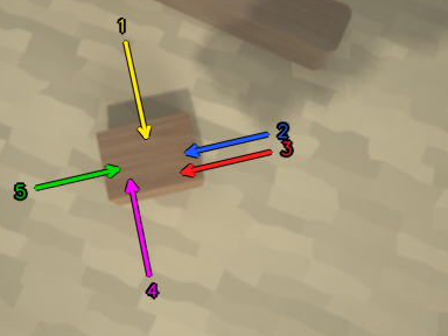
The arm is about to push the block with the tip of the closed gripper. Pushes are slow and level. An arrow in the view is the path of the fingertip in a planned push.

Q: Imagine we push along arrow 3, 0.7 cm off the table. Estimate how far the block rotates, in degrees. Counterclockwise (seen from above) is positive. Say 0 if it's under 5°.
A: -19
